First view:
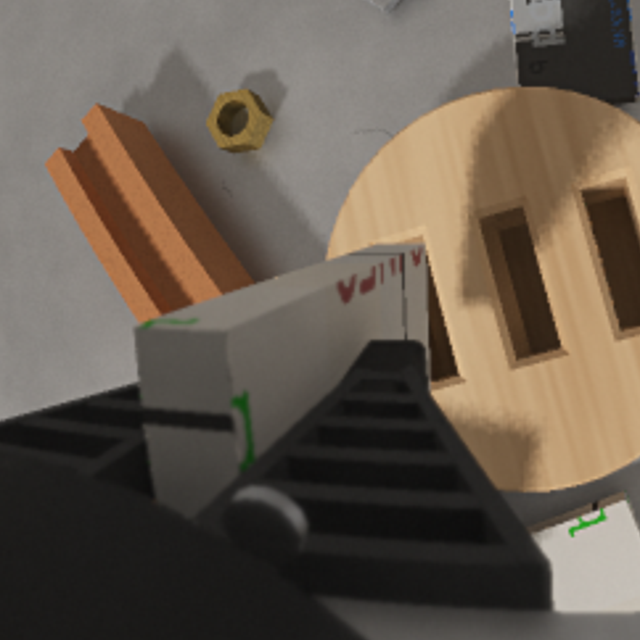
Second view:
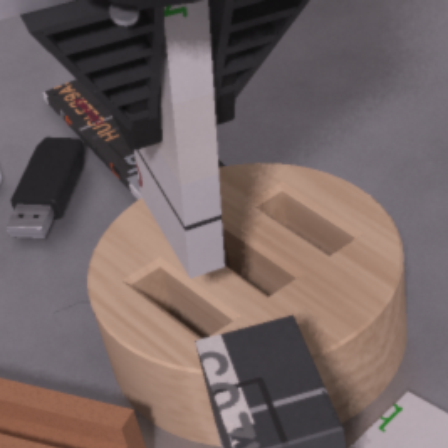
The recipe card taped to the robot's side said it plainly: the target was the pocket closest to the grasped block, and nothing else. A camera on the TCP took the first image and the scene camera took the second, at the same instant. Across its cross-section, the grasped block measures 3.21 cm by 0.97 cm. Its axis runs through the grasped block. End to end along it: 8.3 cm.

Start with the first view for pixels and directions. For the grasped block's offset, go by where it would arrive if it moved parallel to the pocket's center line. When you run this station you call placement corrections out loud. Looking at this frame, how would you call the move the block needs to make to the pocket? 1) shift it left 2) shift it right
1

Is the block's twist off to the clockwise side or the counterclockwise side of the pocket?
clockwise

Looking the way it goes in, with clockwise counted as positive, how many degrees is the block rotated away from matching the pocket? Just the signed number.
+16

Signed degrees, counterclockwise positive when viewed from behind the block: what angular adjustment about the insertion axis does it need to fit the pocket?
+16

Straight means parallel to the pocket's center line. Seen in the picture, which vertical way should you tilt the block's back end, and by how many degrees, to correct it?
Up, 10°

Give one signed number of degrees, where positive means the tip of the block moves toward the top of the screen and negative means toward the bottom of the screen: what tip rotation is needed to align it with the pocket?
-10

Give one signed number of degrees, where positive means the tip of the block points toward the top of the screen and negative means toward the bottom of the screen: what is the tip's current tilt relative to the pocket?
10

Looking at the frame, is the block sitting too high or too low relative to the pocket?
Too low

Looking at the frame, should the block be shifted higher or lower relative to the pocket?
Higher

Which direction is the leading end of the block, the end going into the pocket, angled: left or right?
left

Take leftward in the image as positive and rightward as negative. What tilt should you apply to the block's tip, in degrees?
-3°
